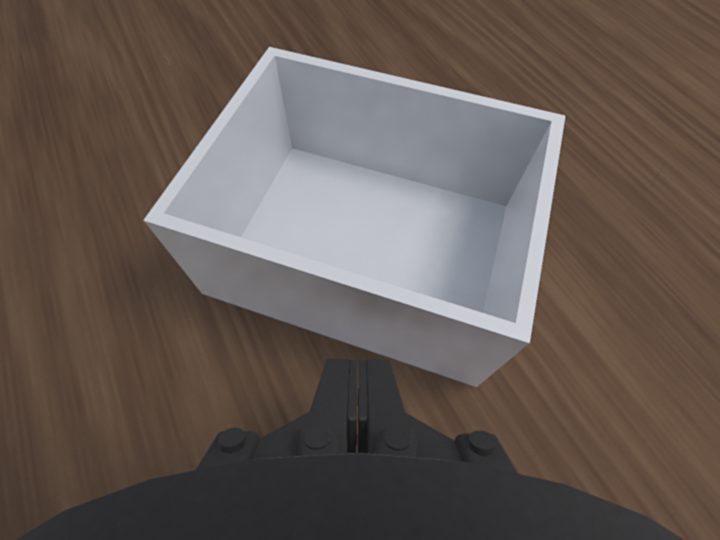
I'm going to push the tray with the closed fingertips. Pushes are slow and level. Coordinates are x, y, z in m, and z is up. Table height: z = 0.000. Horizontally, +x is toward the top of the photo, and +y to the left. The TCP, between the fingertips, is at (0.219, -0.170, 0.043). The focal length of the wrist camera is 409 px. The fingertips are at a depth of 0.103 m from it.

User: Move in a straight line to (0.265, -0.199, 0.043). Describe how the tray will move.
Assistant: It slides, and turns counterclockwise by about 25° (seen from above).

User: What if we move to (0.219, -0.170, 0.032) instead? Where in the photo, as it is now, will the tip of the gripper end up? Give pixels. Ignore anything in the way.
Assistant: (357, 391)

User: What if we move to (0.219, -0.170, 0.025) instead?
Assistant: (357, 395)

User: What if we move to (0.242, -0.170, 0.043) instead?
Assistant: (358, 298)
